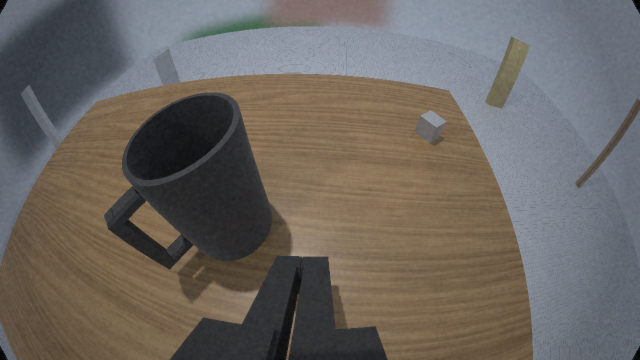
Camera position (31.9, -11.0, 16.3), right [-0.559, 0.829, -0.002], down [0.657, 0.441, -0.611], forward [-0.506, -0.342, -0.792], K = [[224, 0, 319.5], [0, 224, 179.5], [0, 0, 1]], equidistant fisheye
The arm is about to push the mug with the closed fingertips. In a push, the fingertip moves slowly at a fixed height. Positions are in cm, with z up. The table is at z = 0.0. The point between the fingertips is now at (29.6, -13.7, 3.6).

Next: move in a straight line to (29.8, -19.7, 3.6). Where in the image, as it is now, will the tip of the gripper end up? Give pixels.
(230, 218)

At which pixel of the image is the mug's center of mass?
(204, 196)

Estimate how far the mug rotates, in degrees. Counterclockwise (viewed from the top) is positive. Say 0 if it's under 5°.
0

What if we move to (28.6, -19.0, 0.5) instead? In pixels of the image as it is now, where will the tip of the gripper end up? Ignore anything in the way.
(258, 231)
